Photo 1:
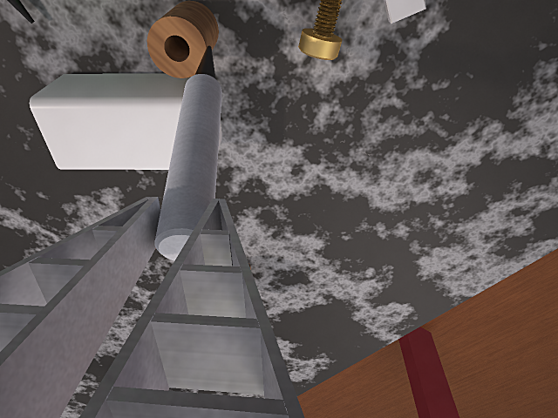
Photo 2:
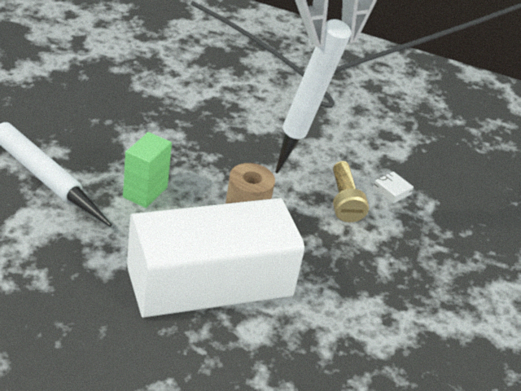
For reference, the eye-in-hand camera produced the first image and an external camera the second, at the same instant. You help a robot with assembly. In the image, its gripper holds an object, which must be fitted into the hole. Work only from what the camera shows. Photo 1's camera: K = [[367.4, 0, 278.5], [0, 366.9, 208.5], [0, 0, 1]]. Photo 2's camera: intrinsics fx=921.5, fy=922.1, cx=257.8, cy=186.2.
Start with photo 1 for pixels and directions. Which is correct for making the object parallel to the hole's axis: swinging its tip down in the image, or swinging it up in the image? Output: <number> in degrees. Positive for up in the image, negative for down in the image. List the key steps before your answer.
Tip at [209, 47]
50 mm back along its center line: [199, 120]
If it were straight, that would be at [180, 95]
The difference has a component of 26.9 px down in the image
At about 3.15 px/mm, that's 26.9 / 3.15 = 8.5 mm
Its tail end leans asin(8.5 / 50) = 10° that way, so its tip points up in the image
Final answer: -10
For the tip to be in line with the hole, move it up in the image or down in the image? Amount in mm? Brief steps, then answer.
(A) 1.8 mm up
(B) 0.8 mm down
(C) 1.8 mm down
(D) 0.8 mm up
Tip at [209, 47], hole at [177, 48]
Gap along the axis ≈ 1.4 mm
Pushed straight in, it lands at [209, 46]
Its miss has a component of 2.1 px up in the image
Scale that way ≈ 2.61 px/mm
Offset = 2.1 / 2.61 = 0.8 mm
Final answer: B
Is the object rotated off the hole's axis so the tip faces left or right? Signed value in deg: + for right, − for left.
-5
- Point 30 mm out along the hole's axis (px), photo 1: [156, 73]
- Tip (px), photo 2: [276, 172]
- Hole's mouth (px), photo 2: [252, 177]
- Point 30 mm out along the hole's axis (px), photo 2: [260, 131]
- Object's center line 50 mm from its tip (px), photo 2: [305, 104]
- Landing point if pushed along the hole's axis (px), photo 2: [276, 174]
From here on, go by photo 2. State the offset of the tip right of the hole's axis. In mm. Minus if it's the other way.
12.0
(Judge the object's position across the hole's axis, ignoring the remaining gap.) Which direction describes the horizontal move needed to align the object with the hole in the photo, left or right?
Left
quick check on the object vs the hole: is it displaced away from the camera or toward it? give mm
away from the camera, 6.3 mm
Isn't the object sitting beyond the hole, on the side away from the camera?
Yes
